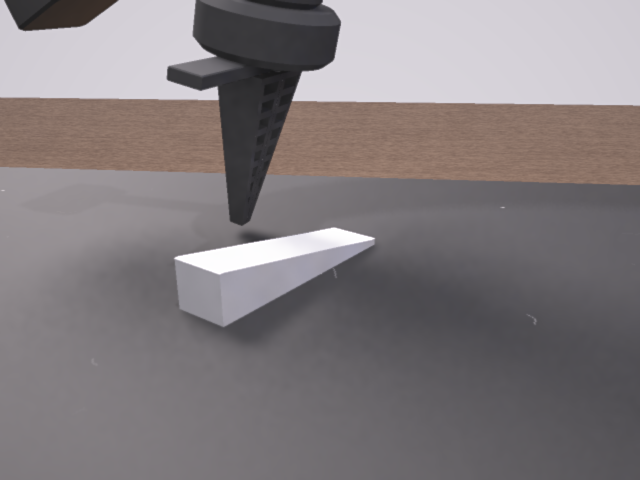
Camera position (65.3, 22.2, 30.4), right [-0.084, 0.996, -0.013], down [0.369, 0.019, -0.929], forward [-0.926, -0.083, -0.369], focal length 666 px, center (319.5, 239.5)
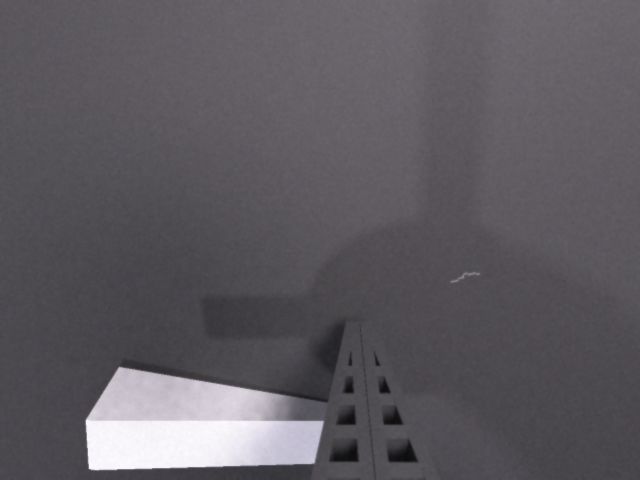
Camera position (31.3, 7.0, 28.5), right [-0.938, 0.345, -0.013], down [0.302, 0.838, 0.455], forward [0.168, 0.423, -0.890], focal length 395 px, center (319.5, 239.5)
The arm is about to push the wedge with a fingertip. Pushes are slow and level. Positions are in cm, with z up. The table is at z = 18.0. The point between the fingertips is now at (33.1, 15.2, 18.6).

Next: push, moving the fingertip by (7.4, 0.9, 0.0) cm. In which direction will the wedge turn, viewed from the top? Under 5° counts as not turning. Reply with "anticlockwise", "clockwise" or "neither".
anticlockwise

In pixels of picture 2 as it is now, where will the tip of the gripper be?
(172, 402)

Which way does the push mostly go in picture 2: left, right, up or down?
left
